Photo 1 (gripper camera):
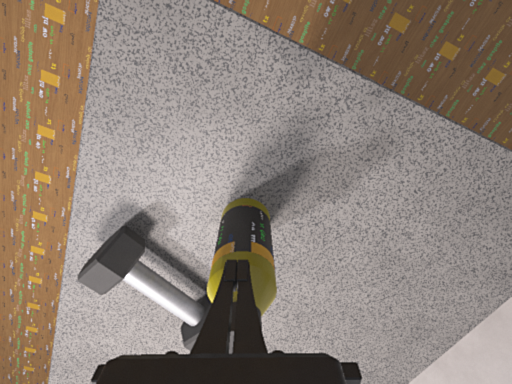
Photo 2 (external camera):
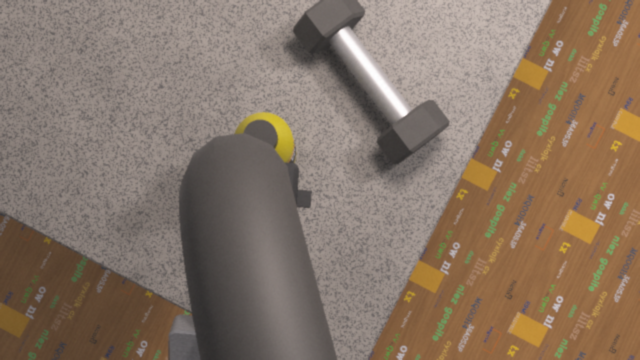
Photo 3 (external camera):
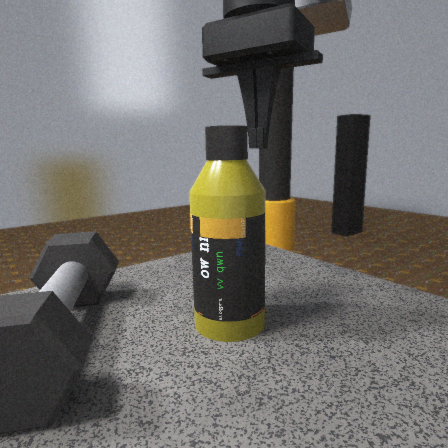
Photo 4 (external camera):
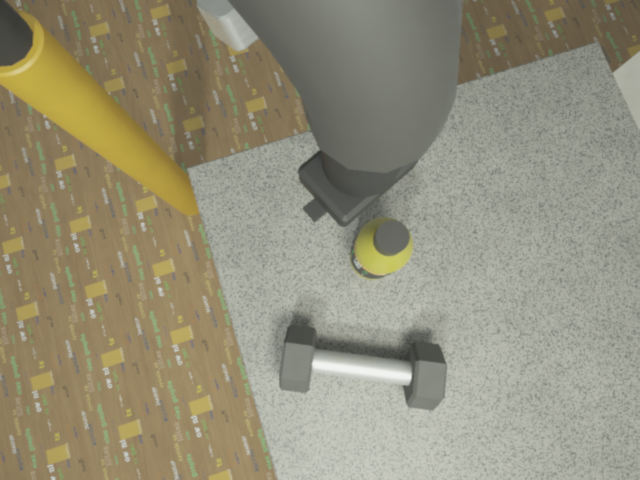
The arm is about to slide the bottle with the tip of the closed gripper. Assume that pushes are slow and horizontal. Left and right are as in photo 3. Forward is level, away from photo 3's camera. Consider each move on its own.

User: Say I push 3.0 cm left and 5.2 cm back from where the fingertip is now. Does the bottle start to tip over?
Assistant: Yes.

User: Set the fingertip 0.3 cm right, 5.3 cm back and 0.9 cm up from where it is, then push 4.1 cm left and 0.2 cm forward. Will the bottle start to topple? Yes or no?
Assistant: Yes

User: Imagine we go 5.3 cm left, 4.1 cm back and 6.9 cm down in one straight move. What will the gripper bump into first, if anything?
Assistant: The bottle
